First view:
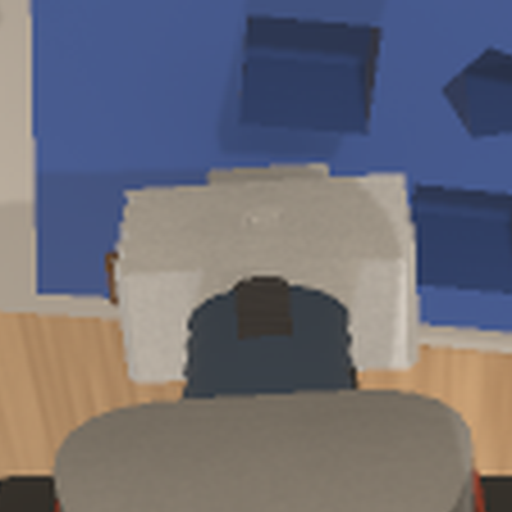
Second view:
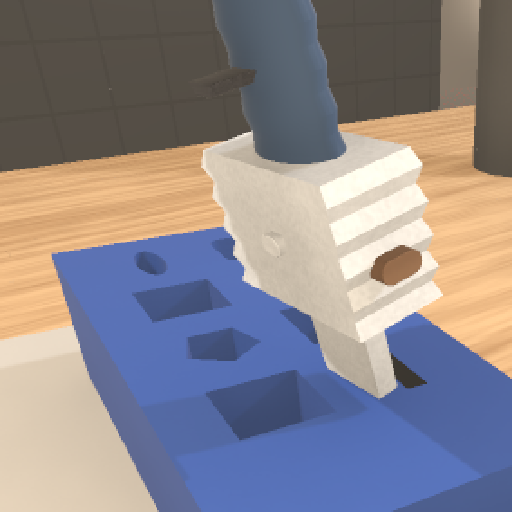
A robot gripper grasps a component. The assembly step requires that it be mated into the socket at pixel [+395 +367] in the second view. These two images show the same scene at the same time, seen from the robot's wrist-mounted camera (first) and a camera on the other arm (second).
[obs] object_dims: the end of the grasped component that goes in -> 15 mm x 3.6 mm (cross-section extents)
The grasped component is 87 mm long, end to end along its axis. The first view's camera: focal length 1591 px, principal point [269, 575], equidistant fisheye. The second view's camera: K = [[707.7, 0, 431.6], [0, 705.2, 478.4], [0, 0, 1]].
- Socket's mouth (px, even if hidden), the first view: [292, 224]
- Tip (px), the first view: [268, 178]
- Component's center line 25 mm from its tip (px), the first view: [268, 270]
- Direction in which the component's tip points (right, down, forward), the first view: [0.00, -0.63, 0.77]
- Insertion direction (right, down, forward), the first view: [0.04, -0.77, 0.64]
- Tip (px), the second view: [361, 378]
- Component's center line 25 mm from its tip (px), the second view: [322, 233]
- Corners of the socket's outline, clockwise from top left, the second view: [364, 352], [383, 347], [427, 383], [407, 389]
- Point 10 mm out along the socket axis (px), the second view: [394, 314]
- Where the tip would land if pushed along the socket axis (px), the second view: [361, 388]
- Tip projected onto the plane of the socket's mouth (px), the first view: [269, 170]
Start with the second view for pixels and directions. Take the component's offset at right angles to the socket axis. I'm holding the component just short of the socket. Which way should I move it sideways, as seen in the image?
Right.
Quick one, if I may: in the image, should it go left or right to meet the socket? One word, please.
right
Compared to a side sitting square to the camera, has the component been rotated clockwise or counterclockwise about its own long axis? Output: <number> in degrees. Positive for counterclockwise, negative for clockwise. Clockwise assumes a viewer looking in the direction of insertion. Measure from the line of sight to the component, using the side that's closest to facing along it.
29
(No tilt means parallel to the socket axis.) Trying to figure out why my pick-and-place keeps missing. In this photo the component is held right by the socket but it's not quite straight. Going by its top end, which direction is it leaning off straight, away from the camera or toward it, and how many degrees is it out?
Toward the camera, 4°
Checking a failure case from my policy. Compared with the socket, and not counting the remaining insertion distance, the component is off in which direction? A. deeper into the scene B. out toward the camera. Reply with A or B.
B
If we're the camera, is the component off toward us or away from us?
toward us
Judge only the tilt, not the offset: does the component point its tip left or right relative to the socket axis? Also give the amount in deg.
11° right
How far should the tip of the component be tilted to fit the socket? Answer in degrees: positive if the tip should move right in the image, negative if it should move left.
-11°
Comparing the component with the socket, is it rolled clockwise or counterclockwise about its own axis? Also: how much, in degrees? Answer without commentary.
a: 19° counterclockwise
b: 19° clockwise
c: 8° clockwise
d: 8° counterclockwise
d
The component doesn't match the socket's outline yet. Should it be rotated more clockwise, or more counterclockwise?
It should be rotated more clockwise.
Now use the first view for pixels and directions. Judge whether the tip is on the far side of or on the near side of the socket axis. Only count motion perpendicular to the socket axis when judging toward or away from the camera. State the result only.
Near side
